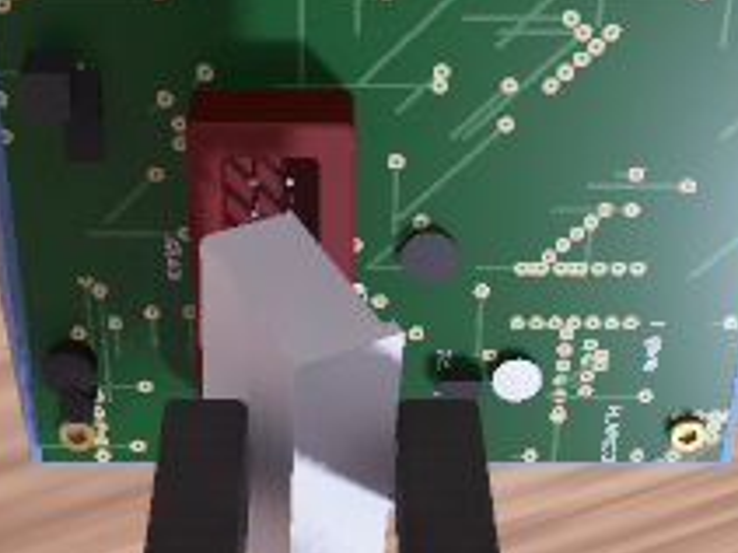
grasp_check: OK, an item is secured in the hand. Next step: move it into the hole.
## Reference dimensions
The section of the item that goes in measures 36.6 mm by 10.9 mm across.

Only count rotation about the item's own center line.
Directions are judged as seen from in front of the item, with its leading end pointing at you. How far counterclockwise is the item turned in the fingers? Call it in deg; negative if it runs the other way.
2
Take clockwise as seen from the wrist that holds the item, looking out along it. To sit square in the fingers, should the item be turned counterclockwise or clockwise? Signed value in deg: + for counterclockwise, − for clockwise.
2
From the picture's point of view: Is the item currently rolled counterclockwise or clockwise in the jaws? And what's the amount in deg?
Clockwise, 2 degrees
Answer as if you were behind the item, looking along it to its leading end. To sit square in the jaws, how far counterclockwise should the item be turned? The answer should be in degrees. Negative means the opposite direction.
2
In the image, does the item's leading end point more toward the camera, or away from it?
Away
